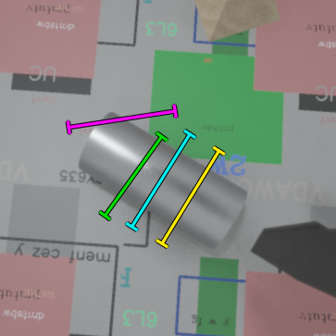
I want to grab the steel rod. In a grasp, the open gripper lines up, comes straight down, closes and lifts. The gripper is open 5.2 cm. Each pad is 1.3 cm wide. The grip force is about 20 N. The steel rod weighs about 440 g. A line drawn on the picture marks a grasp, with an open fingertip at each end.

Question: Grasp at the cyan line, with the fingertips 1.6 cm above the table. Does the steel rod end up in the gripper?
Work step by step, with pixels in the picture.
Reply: Open fingertips: (131, 226) and (189, 134)
Way in: clear.
The fingers overlap it by 1.5 cm from their tips.
Width at the pads: 3.1 cm
Once gripped, the pads press on it about 5° from head-on.
Weight: about 440 g
Center of mass: (162, 180), 0.0 cm horizontally from the middle of where it's gripped
The pads can hold that.
Answer: Yes
